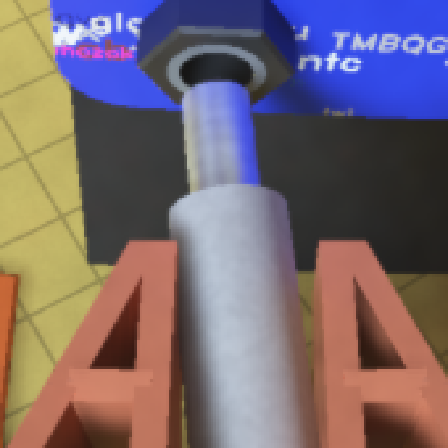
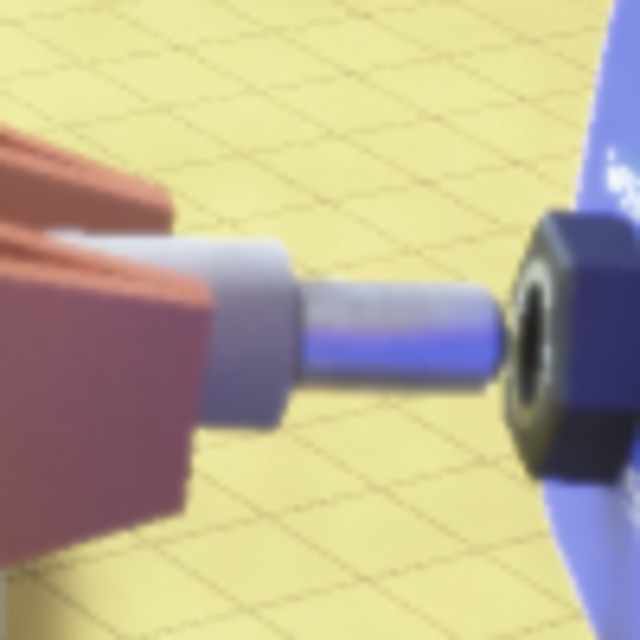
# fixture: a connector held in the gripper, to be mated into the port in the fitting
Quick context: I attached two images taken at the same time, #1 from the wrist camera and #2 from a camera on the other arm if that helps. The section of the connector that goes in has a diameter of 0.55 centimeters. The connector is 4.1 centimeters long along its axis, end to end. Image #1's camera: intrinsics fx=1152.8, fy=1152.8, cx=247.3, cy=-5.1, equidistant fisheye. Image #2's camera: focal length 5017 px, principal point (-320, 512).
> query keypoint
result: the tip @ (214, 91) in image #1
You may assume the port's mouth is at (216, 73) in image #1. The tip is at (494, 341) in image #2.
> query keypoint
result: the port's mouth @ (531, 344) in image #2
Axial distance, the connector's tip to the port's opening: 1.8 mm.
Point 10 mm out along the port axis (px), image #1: (214, 180)
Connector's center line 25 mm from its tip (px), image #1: (247, 386)
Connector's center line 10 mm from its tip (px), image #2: (292, 336)
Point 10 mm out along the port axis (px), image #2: (325, 330)
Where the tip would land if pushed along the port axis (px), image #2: (531, 343)
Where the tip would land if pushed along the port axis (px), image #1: (215, 72)
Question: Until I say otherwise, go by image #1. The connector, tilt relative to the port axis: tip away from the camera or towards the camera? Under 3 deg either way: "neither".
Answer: neither
